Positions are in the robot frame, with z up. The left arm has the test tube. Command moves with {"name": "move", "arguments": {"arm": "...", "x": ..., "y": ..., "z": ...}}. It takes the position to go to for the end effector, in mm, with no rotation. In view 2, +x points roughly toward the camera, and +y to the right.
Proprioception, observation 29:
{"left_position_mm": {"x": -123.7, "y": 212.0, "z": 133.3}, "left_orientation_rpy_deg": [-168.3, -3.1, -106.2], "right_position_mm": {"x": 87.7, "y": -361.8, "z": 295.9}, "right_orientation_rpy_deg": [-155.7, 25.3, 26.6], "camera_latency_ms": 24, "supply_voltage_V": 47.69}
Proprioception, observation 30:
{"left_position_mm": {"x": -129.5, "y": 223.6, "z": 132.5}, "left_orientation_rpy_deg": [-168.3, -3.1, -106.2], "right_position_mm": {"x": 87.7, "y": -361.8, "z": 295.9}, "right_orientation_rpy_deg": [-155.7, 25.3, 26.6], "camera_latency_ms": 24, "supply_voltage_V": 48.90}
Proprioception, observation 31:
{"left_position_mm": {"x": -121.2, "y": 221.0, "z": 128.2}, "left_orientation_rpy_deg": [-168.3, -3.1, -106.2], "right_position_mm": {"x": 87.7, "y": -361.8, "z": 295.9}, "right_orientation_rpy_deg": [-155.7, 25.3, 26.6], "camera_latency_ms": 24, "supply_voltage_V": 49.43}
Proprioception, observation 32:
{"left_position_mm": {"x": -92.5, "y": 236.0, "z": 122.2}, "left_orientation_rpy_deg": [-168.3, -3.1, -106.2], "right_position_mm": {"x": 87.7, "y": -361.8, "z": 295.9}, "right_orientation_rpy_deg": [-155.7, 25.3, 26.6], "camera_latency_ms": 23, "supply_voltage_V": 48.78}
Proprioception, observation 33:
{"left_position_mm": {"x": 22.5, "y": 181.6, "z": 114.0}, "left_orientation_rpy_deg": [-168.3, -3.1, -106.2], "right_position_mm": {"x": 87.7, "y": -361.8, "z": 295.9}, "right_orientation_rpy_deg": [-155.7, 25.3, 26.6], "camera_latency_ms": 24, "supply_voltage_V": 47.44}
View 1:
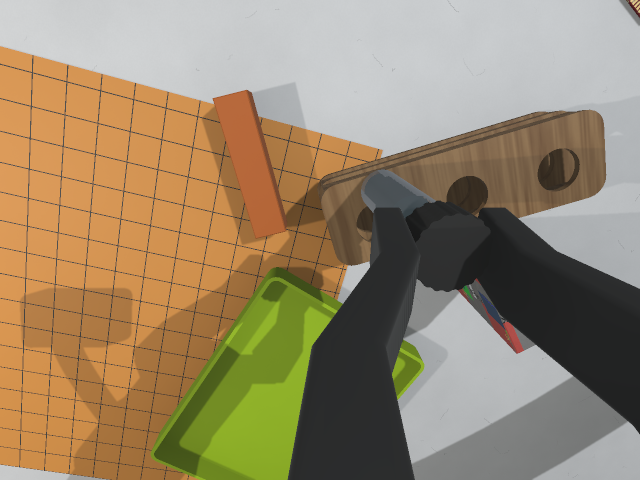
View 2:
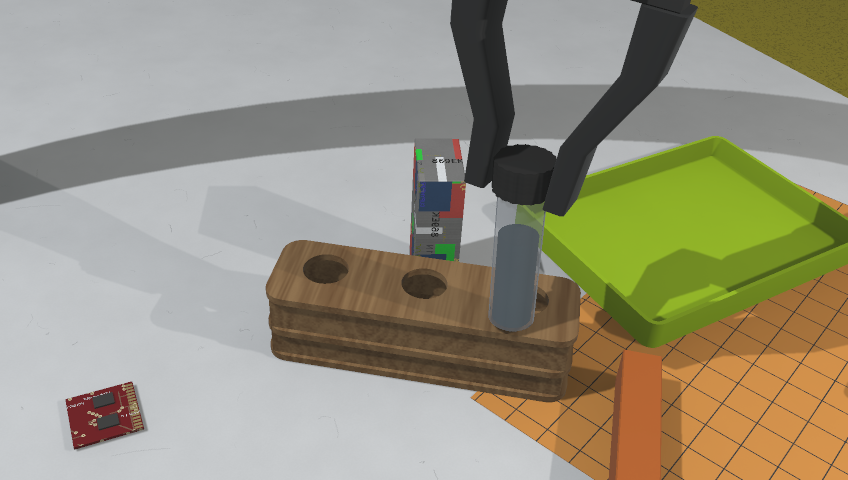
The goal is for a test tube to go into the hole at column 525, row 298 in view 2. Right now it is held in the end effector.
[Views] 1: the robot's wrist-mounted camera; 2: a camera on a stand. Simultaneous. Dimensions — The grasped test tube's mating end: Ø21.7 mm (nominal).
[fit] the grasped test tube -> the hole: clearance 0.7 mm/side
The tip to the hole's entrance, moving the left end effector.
{"name": "move", "arguments": {"arm": "left", "x": 4.4, "y": 187.3, "z": 112.1}}
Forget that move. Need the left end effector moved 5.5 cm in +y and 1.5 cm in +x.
{"name": "move", "arguments": {"arm": "left", "x": 37.5, "y": 236.6, "z": 114.0}}
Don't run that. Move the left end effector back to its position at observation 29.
{"name": "move", "arguments": {"arm": "left", "x": -123.7, "y": 212.0, "z": 133.3}}
